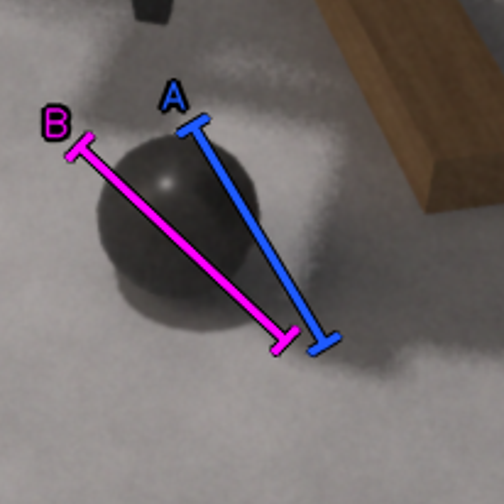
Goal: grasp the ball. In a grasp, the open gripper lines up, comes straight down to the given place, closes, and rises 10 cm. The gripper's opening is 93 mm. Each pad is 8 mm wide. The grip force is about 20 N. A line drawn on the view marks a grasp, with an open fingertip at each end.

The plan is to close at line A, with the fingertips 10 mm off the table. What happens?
It slips out as the fingers close.
